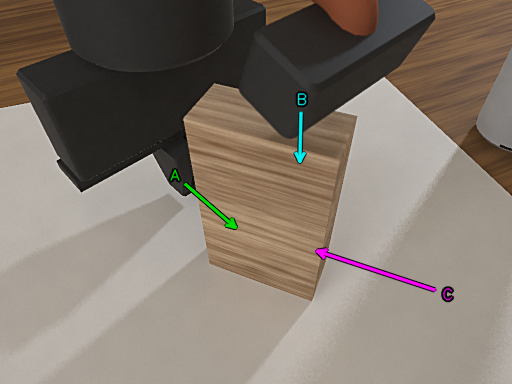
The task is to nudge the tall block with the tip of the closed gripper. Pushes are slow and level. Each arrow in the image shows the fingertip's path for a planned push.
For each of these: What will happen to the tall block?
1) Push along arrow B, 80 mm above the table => It starts to tip over.
